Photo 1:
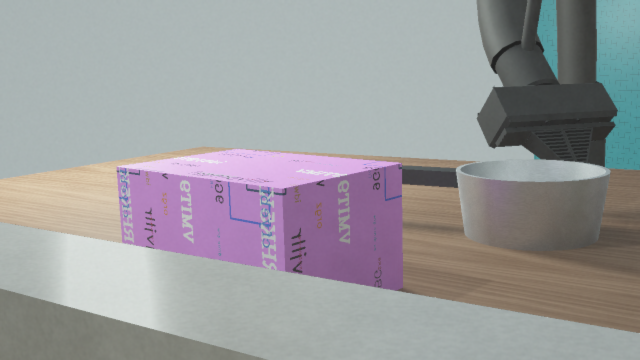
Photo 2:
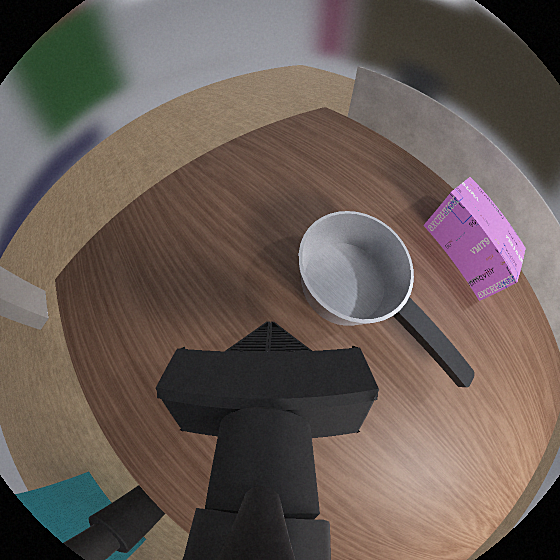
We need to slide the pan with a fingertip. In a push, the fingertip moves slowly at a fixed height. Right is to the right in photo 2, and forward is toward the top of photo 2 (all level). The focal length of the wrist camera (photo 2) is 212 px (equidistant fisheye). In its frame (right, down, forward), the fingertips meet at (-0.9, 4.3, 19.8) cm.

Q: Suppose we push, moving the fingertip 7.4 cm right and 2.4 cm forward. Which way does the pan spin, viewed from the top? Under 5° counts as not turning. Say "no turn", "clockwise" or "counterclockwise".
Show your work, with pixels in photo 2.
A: The push goes from (270, 325) to (344, 300).
In photo 2, it goes mostly right.
The center of mass is at (357, 280). Projected to the push's height, it's at (360, 276).
The push's line passes below the center of mass.
Pushing right, below the center of mass, turns it counterclockwise.
Answer: counterclockwise
